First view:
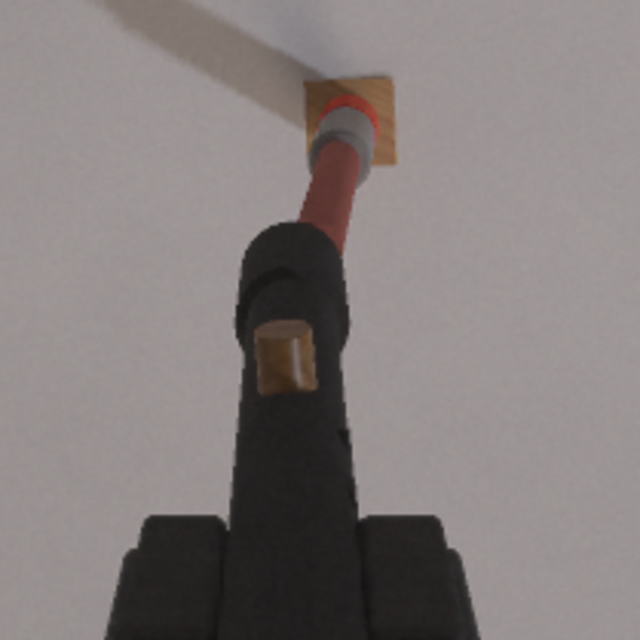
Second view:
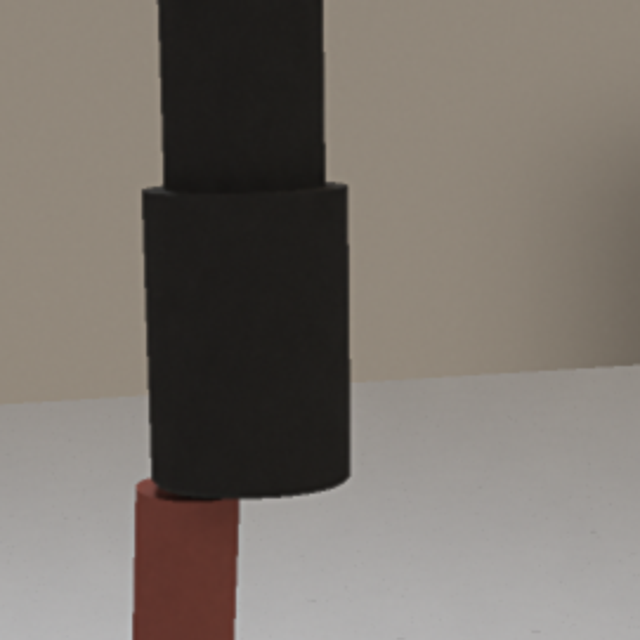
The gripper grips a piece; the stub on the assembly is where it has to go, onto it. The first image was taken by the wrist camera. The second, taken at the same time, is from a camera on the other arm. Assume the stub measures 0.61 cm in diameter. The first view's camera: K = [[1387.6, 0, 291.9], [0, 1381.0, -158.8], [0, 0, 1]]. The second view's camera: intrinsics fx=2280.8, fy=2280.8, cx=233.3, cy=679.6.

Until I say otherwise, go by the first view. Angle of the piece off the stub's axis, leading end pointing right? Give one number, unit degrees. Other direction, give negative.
-5
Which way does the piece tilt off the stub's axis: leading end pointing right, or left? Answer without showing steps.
left
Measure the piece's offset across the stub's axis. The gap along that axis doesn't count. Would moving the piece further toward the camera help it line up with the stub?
Yes
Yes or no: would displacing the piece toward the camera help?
Yes
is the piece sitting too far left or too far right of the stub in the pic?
too far left
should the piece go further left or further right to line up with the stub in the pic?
further right
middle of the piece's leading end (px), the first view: (292, 271)
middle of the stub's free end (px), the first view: (316, 248)
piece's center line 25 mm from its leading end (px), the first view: (292, 353)
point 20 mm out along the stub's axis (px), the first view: (301, 307)
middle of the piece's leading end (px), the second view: (251, 480)
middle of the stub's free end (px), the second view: (188, 488)
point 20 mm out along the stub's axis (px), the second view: (198, 137)
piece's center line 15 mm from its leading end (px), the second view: (245, 217)
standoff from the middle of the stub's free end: 0.7 mm
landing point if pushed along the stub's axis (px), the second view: (250, 491)
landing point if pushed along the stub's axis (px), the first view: (292, 270)
